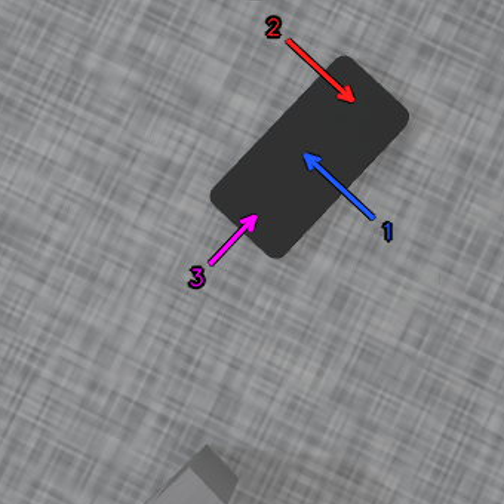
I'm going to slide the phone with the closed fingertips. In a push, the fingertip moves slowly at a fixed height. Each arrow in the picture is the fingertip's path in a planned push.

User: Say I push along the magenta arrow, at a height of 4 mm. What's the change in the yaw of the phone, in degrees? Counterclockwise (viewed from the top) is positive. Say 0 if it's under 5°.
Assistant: 0
